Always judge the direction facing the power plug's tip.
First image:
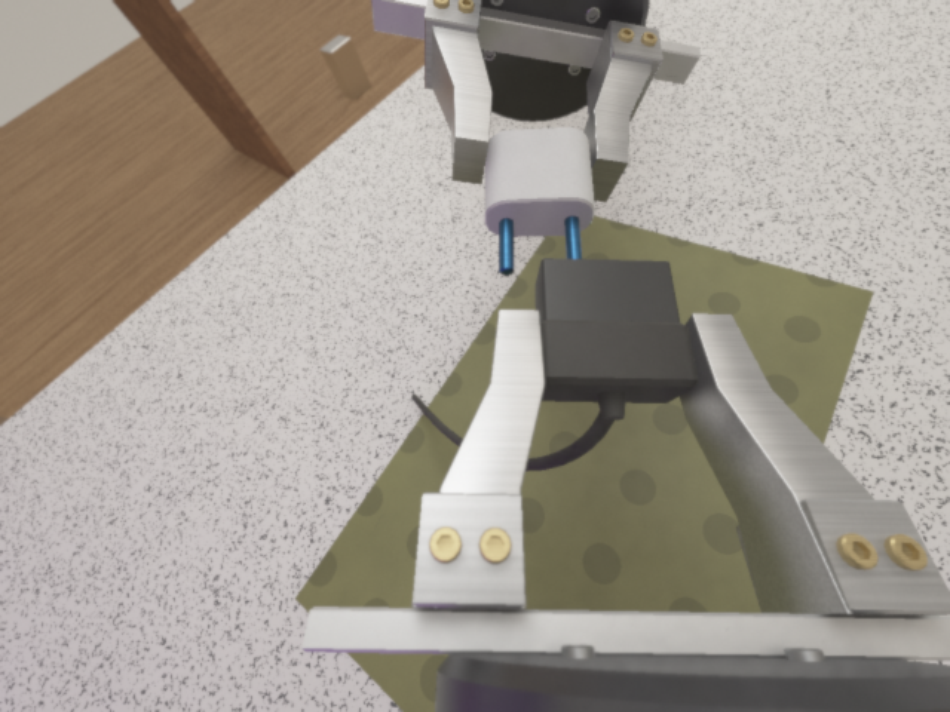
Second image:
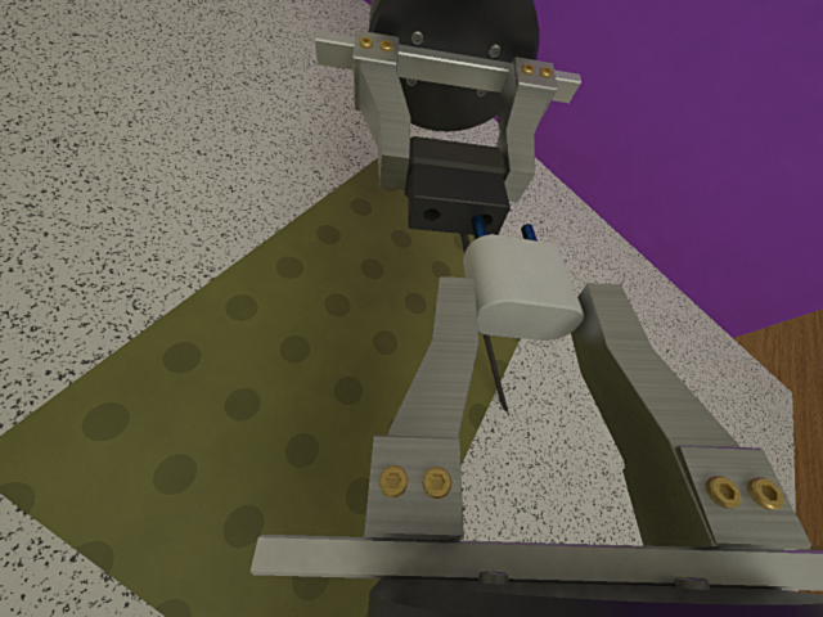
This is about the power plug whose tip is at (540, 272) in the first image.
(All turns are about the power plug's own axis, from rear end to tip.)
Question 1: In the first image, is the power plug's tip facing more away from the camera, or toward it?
toward
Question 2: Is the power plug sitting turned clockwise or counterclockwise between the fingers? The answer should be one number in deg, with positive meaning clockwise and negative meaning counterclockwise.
-11
